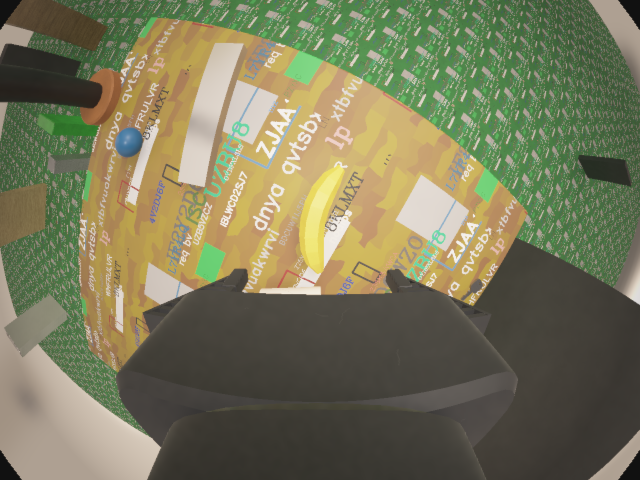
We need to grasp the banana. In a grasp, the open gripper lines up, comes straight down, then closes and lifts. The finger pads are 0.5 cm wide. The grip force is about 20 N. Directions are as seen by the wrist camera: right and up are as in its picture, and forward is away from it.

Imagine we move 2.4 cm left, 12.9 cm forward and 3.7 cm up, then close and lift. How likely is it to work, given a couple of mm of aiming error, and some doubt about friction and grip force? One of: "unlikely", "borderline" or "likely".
borderline

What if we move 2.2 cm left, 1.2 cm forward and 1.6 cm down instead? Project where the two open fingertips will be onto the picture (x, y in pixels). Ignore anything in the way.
(221, 295) and (344, 299)

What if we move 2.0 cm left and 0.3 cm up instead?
(216, 268) and (351, 270)

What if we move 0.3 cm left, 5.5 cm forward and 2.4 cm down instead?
(266, 294) and (362, 294)

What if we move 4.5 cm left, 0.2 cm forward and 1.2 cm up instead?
(182, 252) and (305, 254)
